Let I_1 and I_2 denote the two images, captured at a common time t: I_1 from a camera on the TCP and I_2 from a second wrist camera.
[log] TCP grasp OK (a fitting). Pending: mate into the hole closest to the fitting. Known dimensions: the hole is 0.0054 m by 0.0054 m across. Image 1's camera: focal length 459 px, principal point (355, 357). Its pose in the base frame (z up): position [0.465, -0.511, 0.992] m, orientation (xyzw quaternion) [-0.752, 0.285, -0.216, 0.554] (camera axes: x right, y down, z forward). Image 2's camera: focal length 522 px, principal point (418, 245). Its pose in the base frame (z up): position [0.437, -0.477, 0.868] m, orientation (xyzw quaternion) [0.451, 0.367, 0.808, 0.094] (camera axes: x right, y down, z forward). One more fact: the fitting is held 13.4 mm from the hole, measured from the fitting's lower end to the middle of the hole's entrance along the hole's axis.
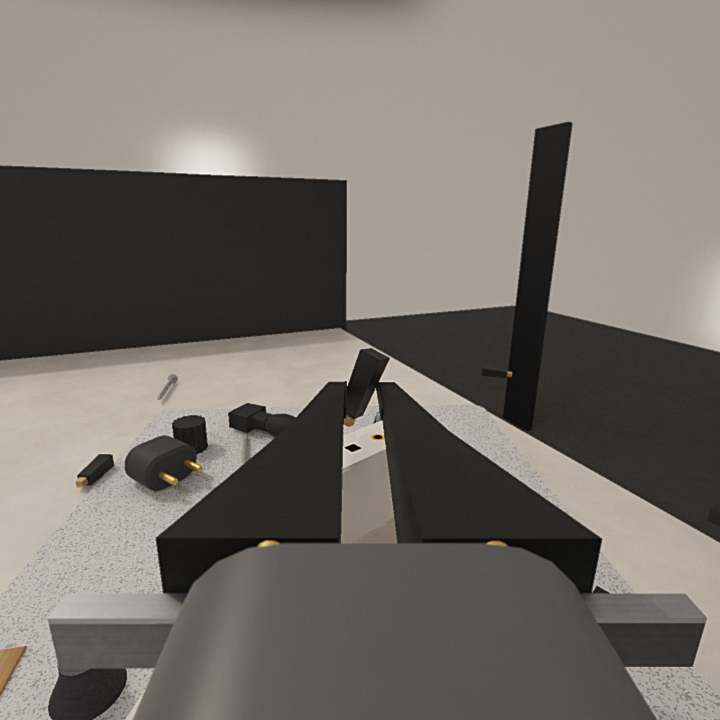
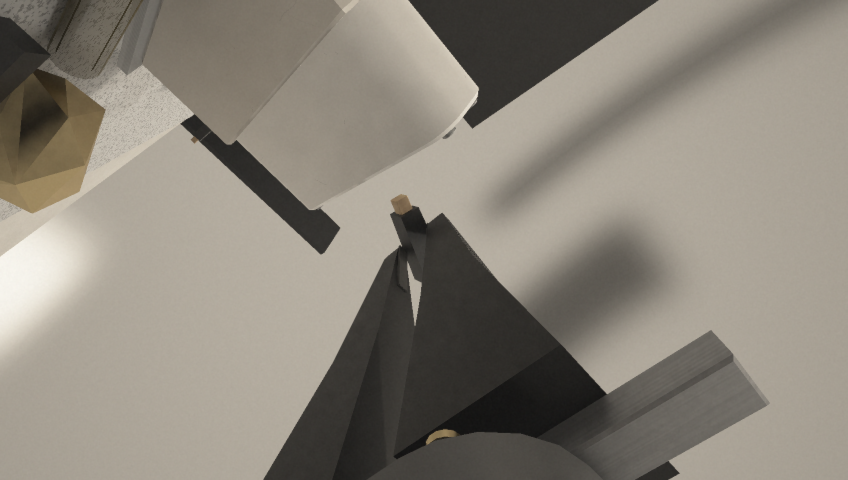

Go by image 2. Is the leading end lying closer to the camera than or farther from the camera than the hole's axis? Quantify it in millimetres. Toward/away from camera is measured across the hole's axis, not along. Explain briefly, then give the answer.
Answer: Image 2: leading end at (398, 197), hole at (366, 170)
Image 1: leading end at (346, 423), hole at (352, 447)
Let g be the gap along the axis, d the offset away from image 2's camera, and s the offset to the right in image 2
s ≈ 1.6 mm
In image 2 it looks 14.0 mm out along the axis: 0.99 g - 0.16 d = 14.0
In image 1 it looks 9.9 mm out along the axis: 0.88 g + 0.46 d + 0.11 s = 9.9
Solving: g = 13.4 mm, d = -4.5 mm
Answer: Closer, 4.5 mm

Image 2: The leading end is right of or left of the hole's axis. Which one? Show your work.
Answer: Leading end at (398, 197), hole at (366, 170)
Gap along the axis ≈ 13.4 mm
Pushed straight in, it lands at (371, 169)
Its miss has a component of 4.8 px right
Scale that way ≈ 2.99 px/mm
Offset = 4.8 / 2.99 = 1.6 mm
Answer: Right

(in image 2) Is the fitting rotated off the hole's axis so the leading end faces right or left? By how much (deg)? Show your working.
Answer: Leading end at (398, 197)
20 mm back along its center line: (419, 247)
If it were straight, that would be at (436, 238)
The difference has a component of 19.2 px left
At about 2.84 px/mm, that's 19.2 / 2.84 = 6.8 mm
Its back end leans asin(6.8 / 20) = 20° that way, so its leading end points right
Answer: Right, 20 deg
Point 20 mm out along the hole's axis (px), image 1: (353, 405)
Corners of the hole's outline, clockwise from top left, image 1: (344, 447), (353, 443), (361, 448), (352, 452)
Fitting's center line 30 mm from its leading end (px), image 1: (373, 358)
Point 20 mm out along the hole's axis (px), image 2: (405, 211)
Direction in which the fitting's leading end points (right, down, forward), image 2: [-0.35, -0.84, -0.40]
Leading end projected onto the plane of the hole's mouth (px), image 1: (346, 452)

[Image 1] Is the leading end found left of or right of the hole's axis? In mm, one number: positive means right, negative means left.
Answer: -2.7

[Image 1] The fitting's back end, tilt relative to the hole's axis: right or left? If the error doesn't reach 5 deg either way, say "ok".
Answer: Right

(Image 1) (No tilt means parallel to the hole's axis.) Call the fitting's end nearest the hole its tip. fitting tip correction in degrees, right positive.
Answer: 21
